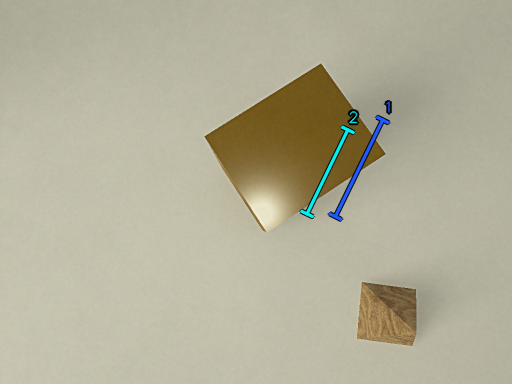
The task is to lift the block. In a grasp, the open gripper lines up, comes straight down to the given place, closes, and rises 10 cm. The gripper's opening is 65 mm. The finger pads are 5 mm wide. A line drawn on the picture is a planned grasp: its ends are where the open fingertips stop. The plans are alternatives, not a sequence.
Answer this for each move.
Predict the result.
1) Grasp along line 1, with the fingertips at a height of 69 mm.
It slips out as the fingers close.
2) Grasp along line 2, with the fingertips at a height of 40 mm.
It slips out as the fingers close.
